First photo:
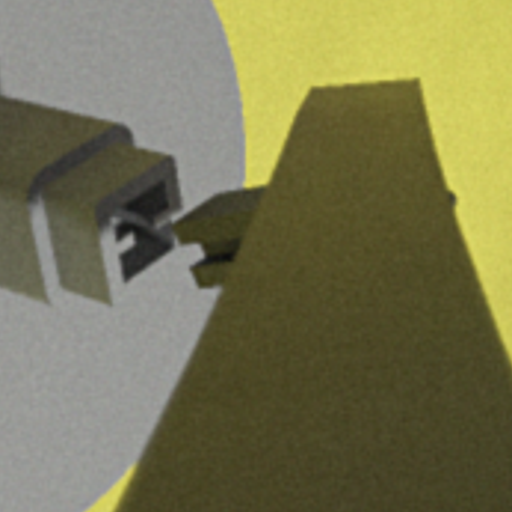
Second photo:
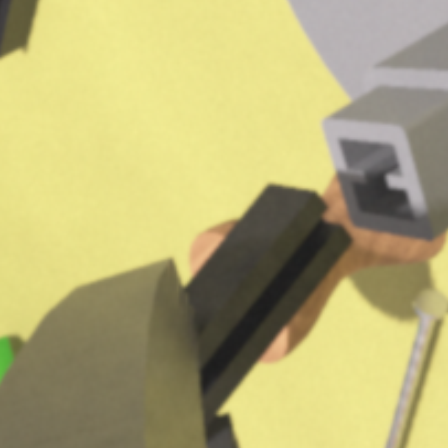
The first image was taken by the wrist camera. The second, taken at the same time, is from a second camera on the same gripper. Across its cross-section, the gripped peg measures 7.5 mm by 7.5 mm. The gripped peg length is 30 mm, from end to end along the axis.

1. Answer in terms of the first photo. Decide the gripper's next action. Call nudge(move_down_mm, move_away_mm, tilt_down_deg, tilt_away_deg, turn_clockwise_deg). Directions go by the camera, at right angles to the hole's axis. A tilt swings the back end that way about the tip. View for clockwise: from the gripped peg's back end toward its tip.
nudge(0.8, -1.2, 16, 13, -1)
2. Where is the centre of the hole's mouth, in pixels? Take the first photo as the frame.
(144, 231)
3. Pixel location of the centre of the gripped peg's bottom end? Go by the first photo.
(206, 241)
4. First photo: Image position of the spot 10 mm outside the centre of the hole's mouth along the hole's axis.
(216, 252)
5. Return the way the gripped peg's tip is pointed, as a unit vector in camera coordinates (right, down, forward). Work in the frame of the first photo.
[-0.66, 0.11, 0.74]
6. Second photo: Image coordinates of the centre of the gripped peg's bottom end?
(312, 210)
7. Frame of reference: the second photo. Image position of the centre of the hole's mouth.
(376, 179)
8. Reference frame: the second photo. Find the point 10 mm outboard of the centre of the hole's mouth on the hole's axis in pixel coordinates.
(302, 225)
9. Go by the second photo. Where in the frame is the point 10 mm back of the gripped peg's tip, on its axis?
(251, 285)
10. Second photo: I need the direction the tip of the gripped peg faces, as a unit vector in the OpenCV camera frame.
[0.63, -0.76, 0.15]
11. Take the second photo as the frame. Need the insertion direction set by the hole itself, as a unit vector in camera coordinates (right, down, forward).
[0.81, -0.50, 0.31]
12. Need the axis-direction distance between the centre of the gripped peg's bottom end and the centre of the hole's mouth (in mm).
7 mm
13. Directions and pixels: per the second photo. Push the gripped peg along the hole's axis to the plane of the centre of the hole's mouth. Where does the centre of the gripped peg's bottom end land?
(366, 176)
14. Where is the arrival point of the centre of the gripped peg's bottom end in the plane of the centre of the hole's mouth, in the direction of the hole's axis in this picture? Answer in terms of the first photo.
(153, 225)
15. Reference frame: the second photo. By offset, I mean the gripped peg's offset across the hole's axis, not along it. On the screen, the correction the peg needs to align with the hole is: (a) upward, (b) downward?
(b) downward
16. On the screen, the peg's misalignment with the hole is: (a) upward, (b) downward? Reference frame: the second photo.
(a) upward
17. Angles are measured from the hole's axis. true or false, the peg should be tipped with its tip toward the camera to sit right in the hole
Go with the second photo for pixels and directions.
false
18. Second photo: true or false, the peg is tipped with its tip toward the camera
true
